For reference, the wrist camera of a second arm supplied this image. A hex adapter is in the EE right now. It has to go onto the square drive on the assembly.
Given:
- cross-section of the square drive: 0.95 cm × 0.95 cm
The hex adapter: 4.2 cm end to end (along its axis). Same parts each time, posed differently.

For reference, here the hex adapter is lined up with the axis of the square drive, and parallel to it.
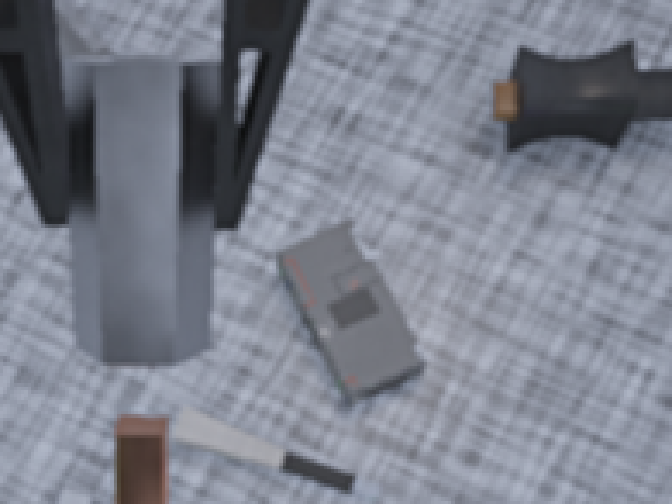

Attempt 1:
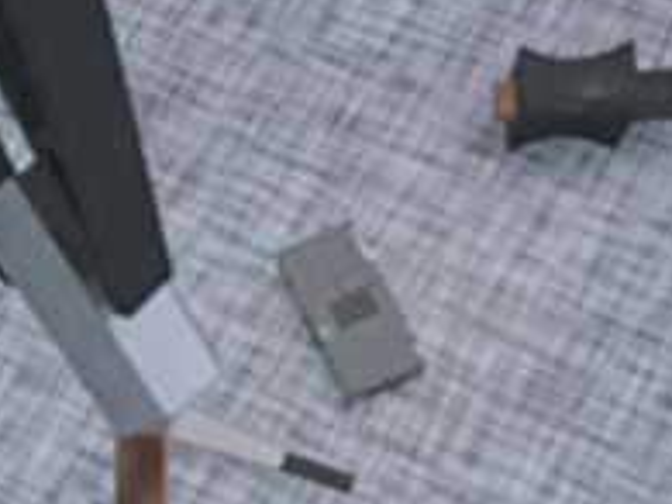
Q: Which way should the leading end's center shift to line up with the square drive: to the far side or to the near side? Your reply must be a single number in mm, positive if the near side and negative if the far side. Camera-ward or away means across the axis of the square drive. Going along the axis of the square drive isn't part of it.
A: -1.5
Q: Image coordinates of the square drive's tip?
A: [141, 424]
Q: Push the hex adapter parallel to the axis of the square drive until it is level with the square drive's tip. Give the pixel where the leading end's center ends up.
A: [168, 428]

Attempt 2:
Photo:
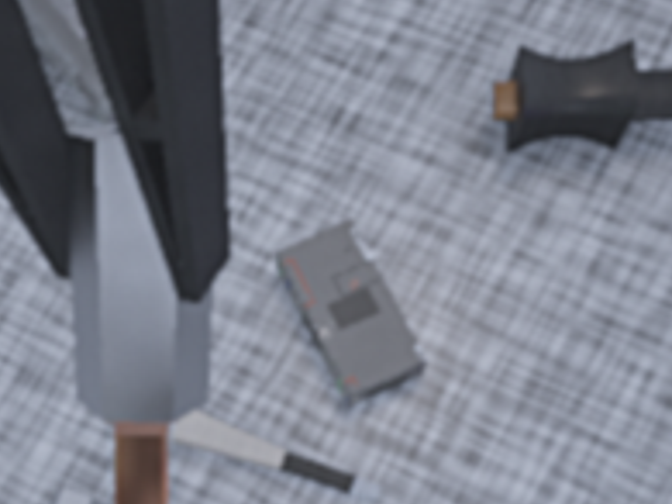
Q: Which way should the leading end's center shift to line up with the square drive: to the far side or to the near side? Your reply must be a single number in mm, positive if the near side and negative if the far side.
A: -0.1
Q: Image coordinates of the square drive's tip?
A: [141, 424]
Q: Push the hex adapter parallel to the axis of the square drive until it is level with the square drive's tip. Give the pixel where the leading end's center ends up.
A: [141, 425]

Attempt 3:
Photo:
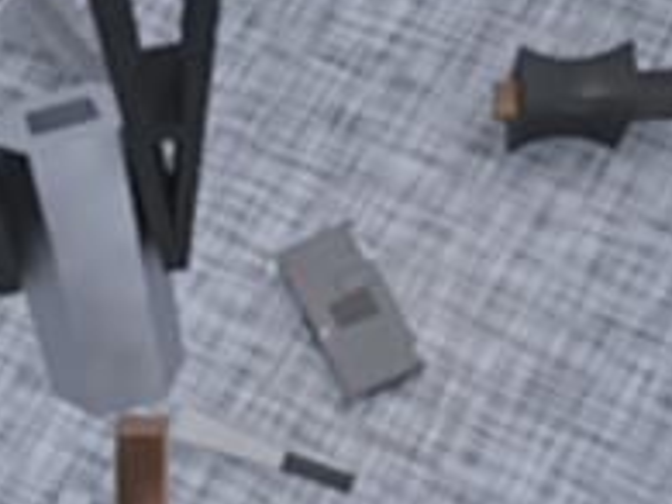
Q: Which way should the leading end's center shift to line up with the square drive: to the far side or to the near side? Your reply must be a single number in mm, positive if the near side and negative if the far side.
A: -2.7
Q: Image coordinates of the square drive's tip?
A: [141, 424]
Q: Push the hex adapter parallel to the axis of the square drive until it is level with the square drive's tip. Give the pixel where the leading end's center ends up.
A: [120, 430]

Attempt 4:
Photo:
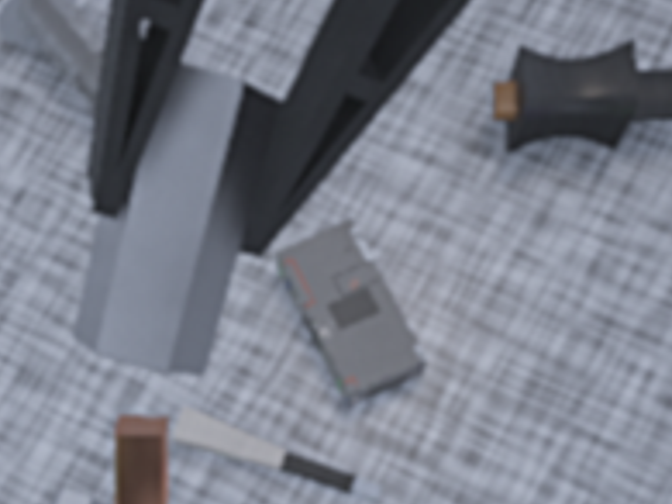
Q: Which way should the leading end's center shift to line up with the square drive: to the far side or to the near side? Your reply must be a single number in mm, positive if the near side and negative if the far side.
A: -1.5
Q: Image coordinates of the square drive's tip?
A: [141, 424]
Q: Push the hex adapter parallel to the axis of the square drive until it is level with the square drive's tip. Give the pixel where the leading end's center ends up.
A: [138, 428]
